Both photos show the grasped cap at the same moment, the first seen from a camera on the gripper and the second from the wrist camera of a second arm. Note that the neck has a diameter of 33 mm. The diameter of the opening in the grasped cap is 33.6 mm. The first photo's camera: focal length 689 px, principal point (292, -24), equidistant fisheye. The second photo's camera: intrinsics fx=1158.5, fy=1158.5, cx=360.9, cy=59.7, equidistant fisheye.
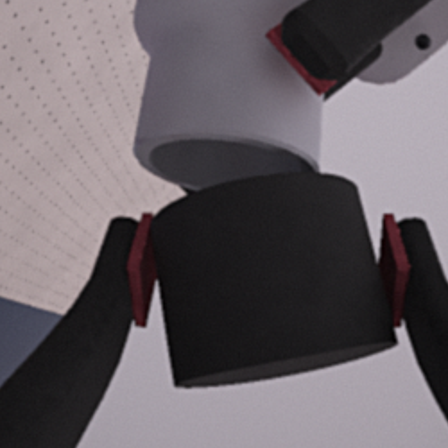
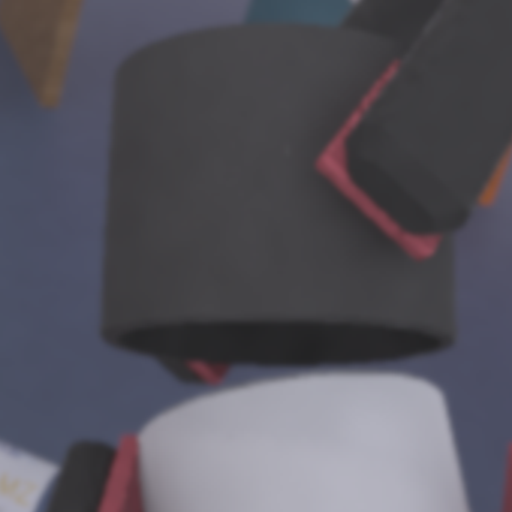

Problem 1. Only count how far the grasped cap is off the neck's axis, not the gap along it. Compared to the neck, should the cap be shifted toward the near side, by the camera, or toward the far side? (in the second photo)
Toward the far side, 6.7 mm.
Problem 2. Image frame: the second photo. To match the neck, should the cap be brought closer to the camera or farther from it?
Farther
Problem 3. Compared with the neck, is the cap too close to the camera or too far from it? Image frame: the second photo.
Too close
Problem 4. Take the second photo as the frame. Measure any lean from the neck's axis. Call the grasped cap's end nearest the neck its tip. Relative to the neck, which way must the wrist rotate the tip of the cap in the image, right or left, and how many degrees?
Right, 9.4 degrees
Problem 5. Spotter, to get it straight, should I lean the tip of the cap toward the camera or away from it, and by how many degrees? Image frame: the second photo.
Toward the camera, 12.4°
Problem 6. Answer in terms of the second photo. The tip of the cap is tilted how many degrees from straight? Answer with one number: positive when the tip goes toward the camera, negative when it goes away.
-12.4°
